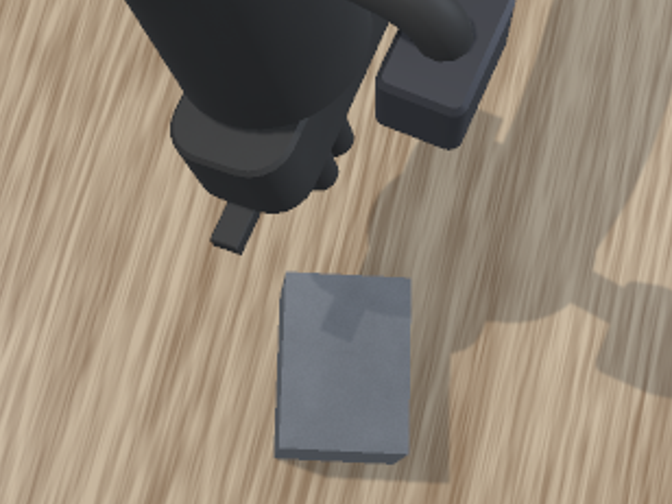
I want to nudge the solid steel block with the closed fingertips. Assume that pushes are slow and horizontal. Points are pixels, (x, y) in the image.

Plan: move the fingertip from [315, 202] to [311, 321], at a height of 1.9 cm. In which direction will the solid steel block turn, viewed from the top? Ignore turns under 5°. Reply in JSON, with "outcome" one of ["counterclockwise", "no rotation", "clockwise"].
{"outcome": "counterclockwise"}
